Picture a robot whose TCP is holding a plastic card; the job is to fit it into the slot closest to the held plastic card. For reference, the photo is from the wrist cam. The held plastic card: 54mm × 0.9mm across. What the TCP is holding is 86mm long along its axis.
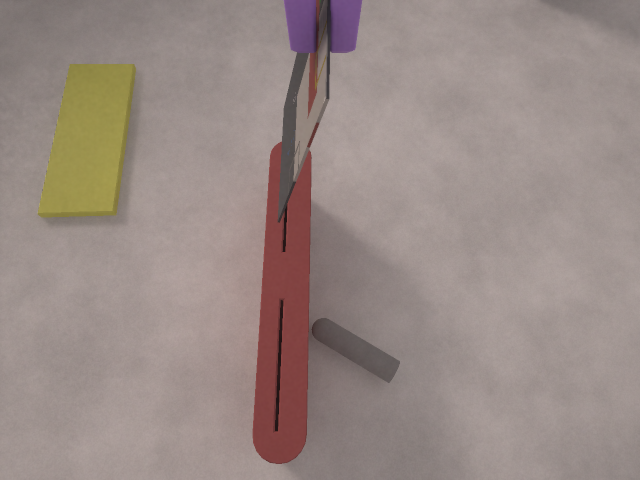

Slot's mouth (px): x=286, y=200
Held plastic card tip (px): x=281, y=162
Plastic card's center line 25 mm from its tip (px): x=290, y=132
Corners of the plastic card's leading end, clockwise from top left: x=283, y=110, x=285, y=110, x=279, y=219, x=277, y=219
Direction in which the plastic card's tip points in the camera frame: [-0.22, 0.29, 0.93]
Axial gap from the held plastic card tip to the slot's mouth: 34.9 mm
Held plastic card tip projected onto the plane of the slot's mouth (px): x=283, y=201
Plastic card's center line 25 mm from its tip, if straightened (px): x=280, y=125
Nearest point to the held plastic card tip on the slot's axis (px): x=285, y=162

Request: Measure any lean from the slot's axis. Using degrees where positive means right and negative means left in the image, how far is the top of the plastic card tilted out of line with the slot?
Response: 8.5°

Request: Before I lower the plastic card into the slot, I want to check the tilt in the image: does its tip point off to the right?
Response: No

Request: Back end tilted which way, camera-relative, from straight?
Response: Toward the camera.

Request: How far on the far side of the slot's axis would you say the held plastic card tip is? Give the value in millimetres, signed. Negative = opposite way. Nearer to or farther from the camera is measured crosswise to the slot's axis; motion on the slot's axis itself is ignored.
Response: -0.2

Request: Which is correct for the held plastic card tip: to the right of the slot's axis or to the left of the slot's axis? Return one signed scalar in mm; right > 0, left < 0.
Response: -1.5
